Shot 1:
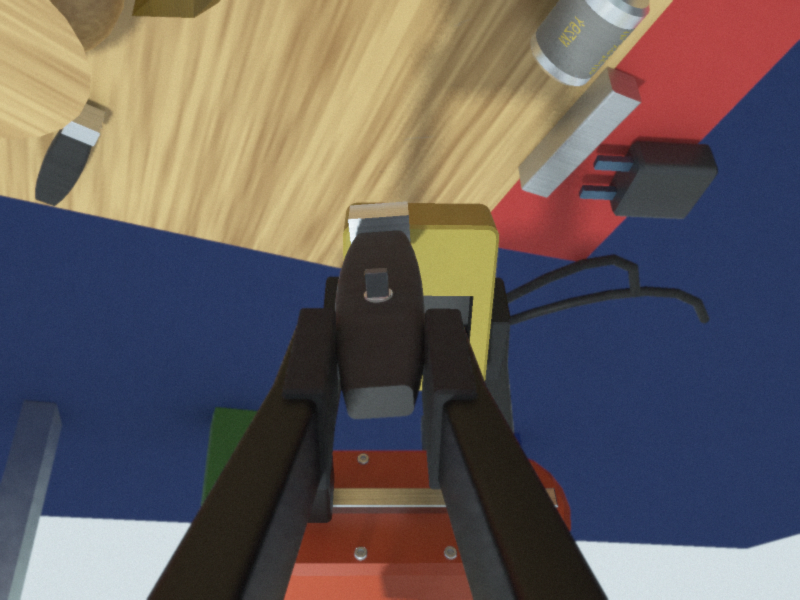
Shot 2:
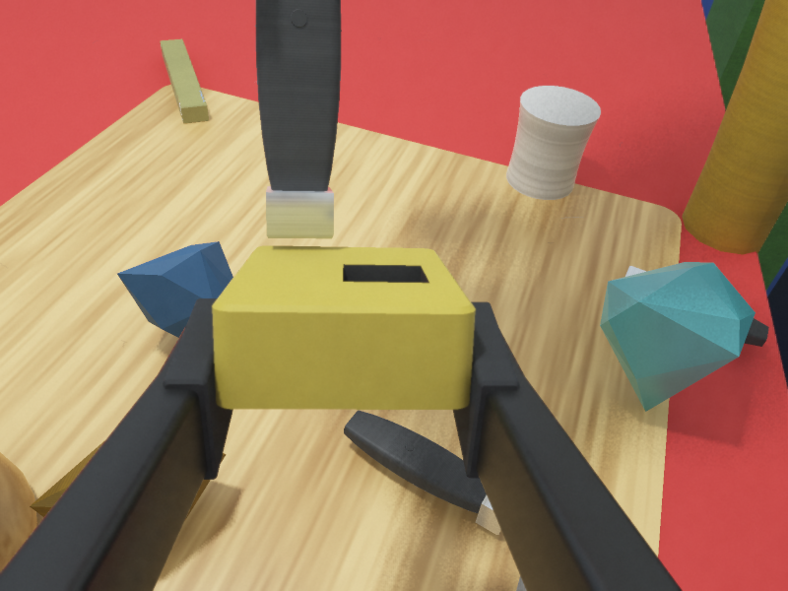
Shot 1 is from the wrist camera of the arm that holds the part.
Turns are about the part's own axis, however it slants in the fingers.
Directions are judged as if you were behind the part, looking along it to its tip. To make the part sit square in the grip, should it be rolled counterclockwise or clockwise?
clockwise

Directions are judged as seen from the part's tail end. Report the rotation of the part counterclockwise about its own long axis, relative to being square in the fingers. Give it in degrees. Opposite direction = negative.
5
